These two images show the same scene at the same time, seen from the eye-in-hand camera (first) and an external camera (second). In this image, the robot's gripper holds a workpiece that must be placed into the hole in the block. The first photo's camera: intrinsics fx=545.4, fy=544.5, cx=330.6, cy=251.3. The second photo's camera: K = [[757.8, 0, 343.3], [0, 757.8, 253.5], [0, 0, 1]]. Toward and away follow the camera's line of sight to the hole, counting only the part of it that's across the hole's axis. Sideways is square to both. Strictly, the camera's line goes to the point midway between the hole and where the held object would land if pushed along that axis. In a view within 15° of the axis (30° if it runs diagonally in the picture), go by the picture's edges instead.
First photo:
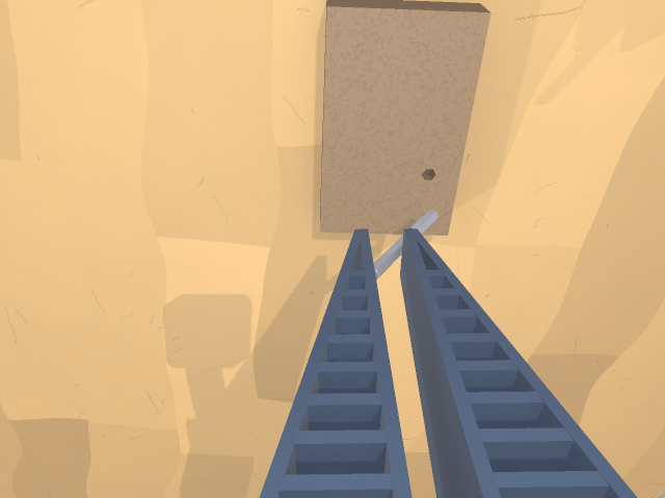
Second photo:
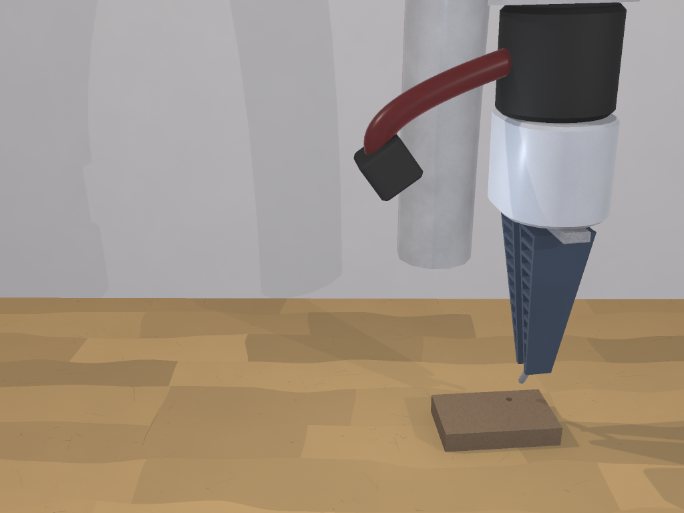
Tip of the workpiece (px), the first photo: (432, 214)
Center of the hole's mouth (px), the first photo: (428, 174)
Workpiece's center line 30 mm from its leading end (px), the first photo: (384, 261)
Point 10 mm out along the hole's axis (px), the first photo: (434, 189)
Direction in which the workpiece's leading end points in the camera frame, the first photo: [0.56, -0.47, 0.68]
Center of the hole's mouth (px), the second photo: (509, 399)
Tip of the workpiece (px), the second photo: (521, 381)
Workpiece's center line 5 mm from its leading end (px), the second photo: (523, 377)
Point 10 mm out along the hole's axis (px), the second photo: (510, 385)
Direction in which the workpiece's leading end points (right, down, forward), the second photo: [-0.06, 0.55, 0.83]
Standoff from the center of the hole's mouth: 12.9 mm
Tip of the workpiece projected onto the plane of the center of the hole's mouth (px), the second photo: (519, 398)
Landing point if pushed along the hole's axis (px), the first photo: (426, 194)
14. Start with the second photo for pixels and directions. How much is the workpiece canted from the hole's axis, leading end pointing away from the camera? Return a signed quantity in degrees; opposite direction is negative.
33
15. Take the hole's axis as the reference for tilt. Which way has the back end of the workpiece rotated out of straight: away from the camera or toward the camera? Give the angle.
Toward the camera, 33°
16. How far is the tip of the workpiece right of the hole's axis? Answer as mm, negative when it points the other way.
6.6
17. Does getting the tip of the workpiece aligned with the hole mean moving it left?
Yes
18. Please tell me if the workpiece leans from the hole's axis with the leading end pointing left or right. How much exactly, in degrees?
Left, 12°
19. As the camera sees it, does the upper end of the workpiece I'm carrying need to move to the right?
No
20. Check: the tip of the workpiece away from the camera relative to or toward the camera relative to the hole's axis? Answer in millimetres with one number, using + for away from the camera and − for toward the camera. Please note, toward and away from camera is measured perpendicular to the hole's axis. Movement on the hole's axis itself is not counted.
2.6
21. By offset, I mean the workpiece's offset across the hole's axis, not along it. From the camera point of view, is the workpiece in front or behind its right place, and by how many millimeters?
Behind, 2.6 mm
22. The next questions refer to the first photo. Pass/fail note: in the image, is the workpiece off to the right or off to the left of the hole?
Off to the left
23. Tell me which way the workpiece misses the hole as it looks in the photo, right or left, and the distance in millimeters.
Left, 2.7 millimeters
